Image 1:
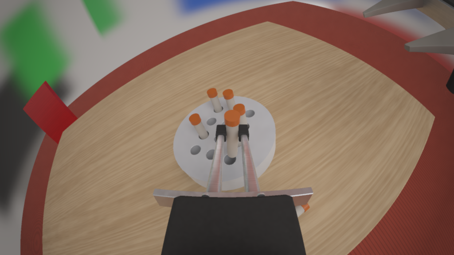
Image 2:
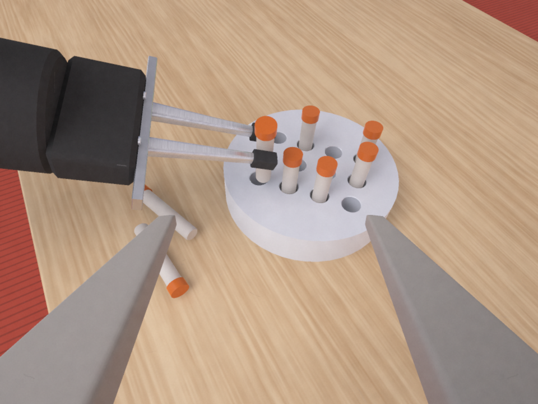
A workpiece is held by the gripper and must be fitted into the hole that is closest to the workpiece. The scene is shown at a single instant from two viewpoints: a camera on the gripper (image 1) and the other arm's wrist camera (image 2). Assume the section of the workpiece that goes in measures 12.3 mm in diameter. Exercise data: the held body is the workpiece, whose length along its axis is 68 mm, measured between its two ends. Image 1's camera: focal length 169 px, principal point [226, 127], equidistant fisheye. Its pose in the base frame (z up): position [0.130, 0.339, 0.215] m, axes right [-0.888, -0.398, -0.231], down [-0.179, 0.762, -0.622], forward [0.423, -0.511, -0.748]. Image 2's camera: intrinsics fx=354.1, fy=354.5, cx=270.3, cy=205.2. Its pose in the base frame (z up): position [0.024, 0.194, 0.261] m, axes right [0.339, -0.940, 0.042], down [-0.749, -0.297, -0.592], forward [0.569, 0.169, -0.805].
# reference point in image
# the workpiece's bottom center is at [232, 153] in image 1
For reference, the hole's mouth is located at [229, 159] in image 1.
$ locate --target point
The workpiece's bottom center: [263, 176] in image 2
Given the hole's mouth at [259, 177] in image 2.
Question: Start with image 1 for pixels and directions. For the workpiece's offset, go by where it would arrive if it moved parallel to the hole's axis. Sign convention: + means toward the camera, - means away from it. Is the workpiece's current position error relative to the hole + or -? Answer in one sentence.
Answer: The error is -.
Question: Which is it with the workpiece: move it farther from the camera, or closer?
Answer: Move it closer to the camera, 1 mm.
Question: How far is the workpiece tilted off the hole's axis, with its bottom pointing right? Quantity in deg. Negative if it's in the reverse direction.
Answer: -11
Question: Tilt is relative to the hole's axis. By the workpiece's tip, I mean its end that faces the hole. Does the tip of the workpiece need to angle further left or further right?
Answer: Further right
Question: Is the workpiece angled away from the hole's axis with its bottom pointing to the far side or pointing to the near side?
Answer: far side
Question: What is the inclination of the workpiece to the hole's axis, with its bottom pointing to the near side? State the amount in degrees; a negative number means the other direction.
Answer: -5
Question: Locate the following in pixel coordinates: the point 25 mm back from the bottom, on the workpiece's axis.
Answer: [232, 142]
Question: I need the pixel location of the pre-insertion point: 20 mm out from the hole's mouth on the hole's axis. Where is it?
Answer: [226, 150]
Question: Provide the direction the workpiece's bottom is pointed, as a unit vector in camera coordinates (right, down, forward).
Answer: [0.03, 0.63, 0.78]
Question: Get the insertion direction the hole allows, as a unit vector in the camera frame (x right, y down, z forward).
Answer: [0.23, 0.62, 0.75]
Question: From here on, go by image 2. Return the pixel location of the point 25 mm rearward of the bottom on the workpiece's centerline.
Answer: [264, 160]
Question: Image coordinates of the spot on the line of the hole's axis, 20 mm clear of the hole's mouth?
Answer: [259, 161]
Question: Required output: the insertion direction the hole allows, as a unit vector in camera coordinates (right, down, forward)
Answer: [-0.04, 0.59, 0.80]
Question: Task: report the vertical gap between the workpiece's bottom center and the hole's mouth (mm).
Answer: 7
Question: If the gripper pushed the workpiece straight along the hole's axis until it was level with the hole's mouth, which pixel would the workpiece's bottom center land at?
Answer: [263, 182]
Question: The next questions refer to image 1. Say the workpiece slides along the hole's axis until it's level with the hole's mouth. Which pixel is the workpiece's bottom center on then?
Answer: [233, 156]
